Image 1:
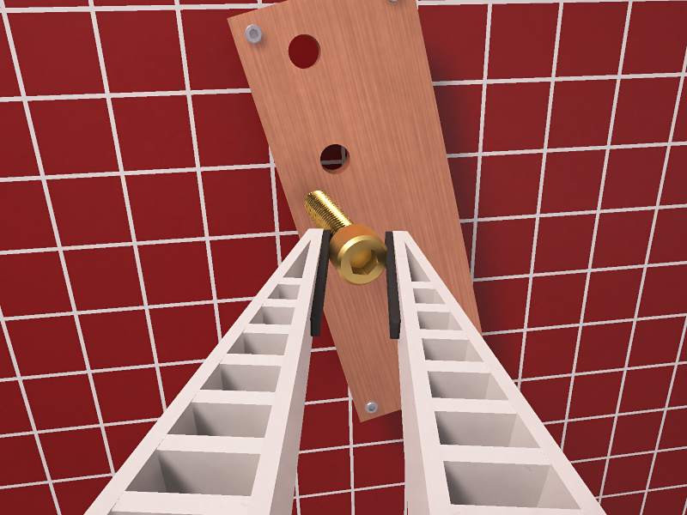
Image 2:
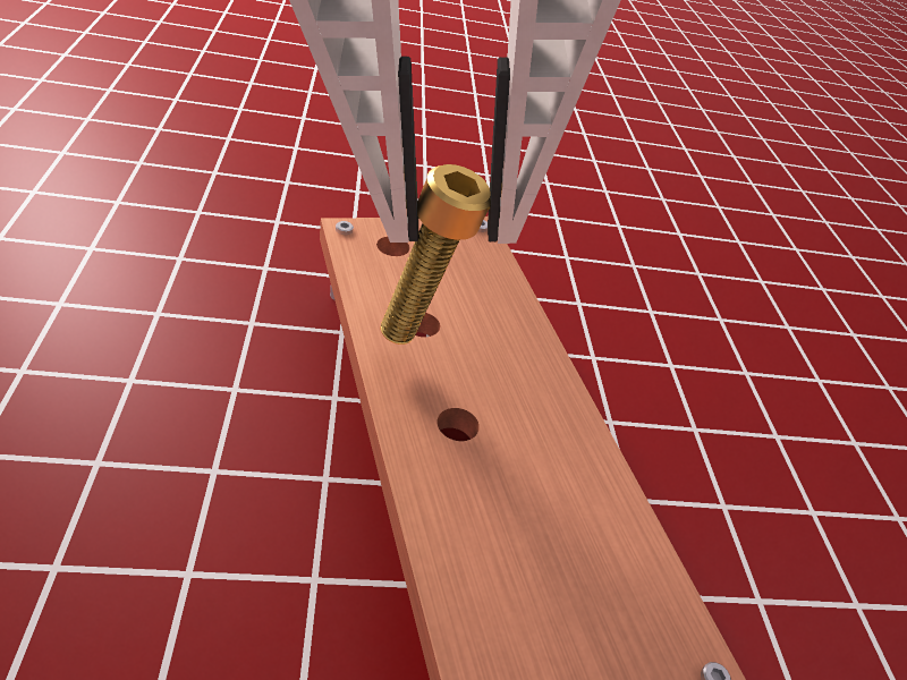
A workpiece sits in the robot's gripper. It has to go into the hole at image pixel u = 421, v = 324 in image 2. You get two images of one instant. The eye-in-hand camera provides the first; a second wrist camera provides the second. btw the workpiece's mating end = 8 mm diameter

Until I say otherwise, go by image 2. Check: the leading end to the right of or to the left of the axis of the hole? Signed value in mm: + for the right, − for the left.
-5.2
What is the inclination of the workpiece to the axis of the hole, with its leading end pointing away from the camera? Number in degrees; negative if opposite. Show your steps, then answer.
If it were straight, the workpiece would be seen about 47° from end-on
It's seen about 44° from end-on
Its rear end leans 47 - 44 = 3° nearer to the camera, so its leading end points further from the camera
Answer: 3
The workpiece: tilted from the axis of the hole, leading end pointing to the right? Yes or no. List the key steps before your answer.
Leading end at (397, 331)
30 mm back along its center line: (442, 228)
If it were straight, that would be at (416, 215)
The difference has a component of 27.7 px to the right
At about 5.33 px/mm, that's 27.7 / 5.33 = 5.2 mm
Its rear end leans asin(5.2 / 30) = 10° that way, so its leading end points to the left
Answer: No
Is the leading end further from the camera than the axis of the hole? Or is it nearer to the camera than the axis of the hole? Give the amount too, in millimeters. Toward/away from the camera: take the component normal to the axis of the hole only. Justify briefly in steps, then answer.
Image 2: leading end at (397, 331), hole at (421, 324)
Image 1: leading end at (317, 202), hole at (335, 159)
Let g be the gap along the axis, d the offset away from image 2's camera, and s the offset to the right in image 2
s ≈ -5.2 mm
In image 2 it looks -2.6 mm out along the axis: 0.75 g + 0.66 d + 0.01 s = -2.6
In image 1 it looks 7.3 mm out along the axis: 0.22 g - 0.76 d + 0.61 s = 7.3
Solving: g = 7.0 mm, d = -11.8 mm
Answer: 11.8 mm nearer
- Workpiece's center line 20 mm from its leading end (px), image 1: (337, 228)
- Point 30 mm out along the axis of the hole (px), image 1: (350, 181)
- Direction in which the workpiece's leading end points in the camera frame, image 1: [-0.30, -0.41, 0.86]
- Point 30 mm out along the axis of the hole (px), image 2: (442, 218)
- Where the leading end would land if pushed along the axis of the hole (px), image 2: (393, 354)
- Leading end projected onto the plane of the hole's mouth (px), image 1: (315, 196)
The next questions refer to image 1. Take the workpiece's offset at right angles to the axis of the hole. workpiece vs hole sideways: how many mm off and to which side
6.2 mm, left
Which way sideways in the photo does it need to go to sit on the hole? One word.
right
